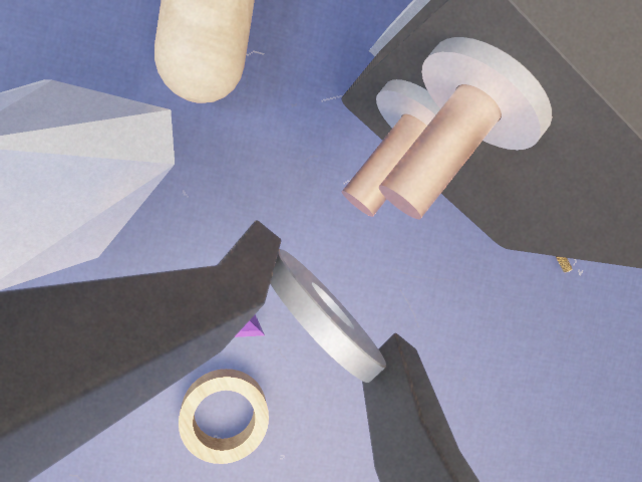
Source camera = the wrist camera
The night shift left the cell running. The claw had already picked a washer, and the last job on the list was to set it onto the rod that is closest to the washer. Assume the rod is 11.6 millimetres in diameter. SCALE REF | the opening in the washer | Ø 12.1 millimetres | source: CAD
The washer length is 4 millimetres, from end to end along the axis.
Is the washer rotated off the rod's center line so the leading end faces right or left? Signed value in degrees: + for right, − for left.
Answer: 9
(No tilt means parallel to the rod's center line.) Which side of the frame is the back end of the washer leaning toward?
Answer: Left
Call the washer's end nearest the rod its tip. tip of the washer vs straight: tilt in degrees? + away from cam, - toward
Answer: -6°
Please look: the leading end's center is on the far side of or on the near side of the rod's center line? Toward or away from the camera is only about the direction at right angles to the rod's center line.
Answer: near side
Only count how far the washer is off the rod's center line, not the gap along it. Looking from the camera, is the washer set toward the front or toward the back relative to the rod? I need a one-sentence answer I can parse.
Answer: It is set toward the front.
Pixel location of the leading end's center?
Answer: (333, 305)
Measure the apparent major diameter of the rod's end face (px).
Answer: 53
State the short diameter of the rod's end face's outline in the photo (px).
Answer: 12
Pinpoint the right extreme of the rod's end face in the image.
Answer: (420, 218)
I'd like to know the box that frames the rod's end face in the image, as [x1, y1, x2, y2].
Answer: [378, 185, 421, 219]
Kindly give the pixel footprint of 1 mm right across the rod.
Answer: 4.6
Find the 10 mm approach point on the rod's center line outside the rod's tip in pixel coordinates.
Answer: (371, 238)
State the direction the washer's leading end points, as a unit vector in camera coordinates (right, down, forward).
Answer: [0.73, -0.68, -0.04]
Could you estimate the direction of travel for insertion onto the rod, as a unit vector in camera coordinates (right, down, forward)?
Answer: [0.63, -0.78, 0.07]
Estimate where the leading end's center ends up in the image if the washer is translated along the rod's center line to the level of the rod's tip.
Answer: (416, 200)
